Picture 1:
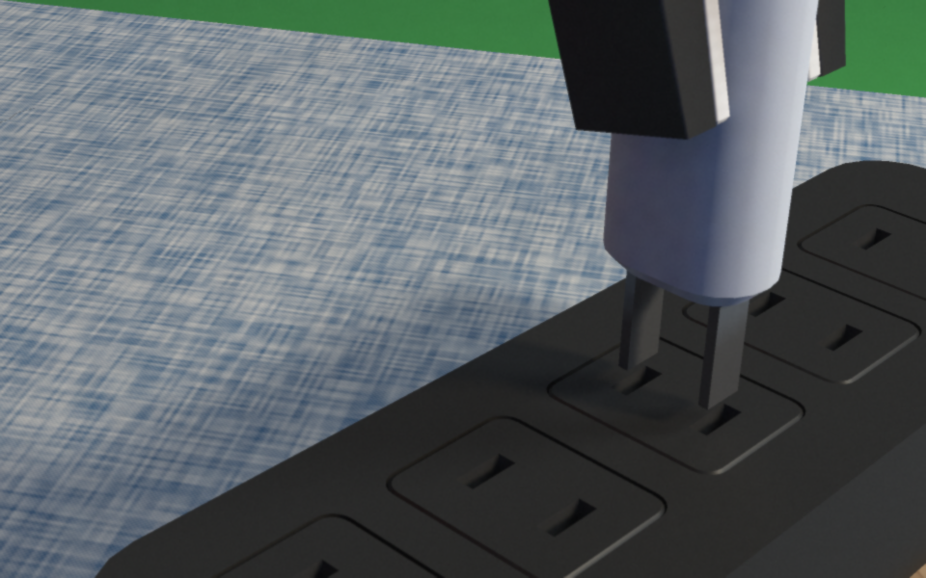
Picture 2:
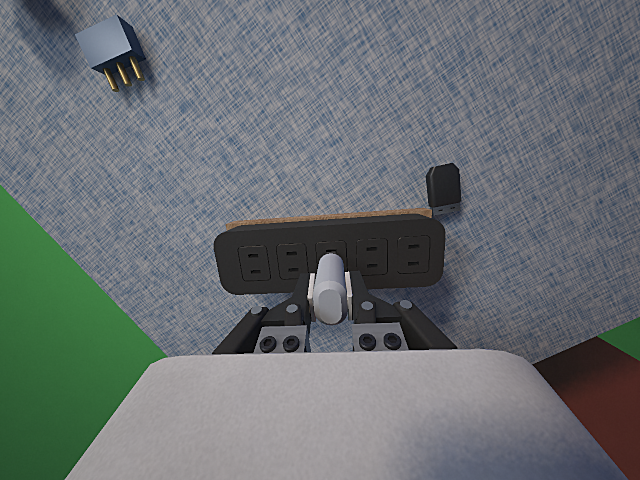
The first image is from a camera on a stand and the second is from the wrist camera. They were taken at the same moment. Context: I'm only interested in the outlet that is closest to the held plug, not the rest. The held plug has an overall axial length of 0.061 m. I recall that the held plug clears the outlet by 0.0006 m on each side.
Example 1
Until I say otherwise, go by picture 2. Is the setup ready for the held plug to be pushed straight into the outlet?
Yes. It's lined up and straight, so guide it straight in.

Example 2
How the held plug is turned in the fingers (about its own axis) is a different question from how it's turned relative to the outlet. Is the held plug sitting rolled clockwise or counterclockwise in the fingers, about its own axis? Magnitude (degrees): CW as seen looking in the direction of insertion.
0 degrees
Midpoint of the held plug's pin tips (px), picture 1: x=677, y=380
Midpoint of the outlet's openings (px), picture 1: x=675, y=399
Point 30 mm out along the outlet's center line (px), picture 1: x=697, y=189
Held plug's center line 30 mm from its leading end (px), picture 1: x=700, y=167
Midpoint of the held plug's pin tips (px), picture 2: x=331, y=261
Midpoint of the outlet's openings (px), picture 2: x=331, y=259
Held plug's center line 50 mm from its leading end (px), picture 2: x=330, y=295
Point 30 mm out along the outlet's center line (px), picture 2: x=331, y=276
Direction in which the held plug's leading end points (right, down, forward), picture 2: [0.06, -0.24, 0.97]
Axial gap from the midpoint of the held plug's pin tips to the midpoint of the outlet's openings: 3 mm
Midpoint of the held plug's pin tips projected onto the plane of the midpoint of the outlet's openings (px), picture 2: x=331, y=259
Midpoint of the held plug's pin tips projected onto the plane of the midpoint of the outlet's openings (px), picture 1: x=675, y=399
